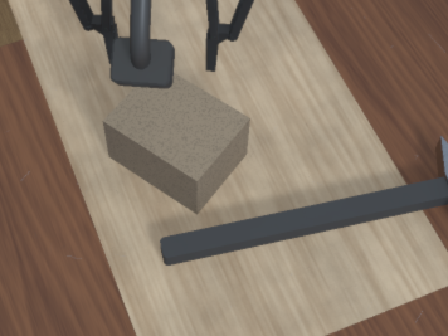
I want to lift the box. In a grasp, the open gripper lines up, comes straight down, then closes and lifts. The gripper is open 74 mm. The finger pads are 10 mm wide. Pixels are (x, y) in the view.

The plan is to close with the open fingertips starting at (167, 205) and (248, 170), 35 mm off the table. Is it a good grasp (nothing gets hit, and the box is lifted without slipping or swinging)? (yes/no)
no
